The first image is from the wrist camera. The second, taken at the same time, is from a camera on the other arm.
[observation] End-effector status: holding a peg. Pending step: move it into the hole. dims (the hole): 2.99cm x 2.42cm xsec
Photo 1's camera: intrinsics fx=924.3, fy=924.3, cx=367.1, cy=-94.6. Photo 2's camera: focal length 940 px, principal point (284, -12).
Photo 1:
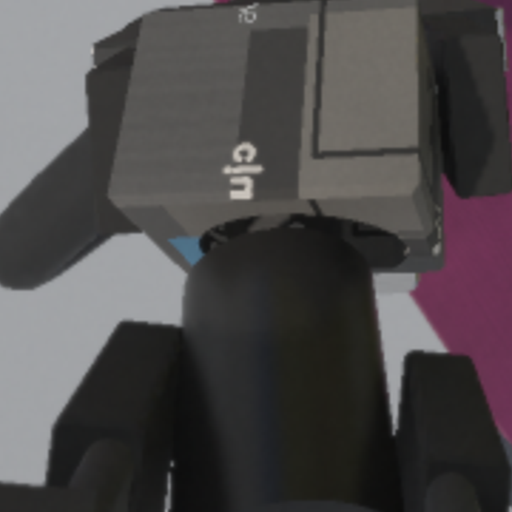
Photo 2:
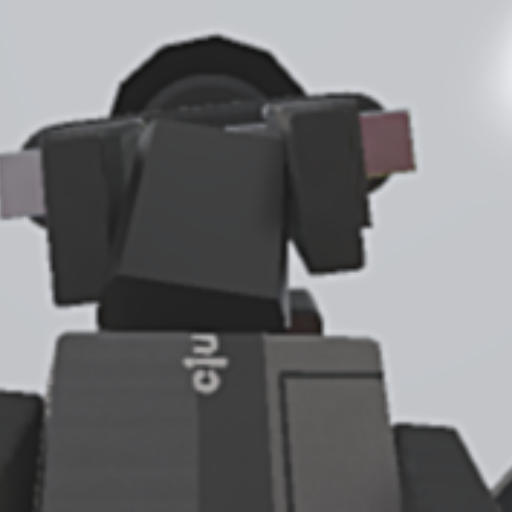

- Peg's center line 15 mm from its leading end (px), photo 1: (282, 395)
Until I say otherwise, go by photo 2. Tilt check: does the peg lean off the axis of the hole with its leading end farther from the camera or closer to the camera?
Closer
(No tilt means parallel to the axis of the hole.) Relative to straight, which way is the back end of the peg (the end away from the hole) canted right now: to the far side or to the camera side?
Far side
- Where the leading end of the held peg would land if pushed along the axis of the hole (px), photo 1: (282, 250)
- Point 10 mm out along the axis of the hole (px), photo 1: (299, 325)
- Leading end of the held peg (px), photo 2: (191, 324)
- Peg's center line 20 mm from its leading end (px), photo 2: (205, 221)
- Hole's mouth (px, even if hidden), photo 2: (214, 365)
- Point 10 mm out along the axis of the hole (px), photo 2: (212, 293)
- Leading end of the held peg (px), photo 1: (279, 291)
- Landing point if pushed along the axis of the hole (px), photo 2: (191, 366)
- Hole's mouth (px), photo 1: (303, 250)
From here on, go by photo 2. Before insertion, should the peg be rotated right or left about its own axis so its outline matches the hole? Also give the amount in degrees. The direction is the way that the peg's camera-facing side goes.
3.4 deg right
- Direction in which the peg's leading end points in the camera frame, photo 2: [-0.03, 0.49, -0.87]
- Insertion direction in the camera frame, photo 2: [0.07, 0.77, -0.64]
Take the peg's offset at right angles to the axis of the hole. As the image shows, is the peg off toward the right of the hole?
No
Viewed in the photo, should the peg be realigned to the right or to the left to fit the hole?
Right
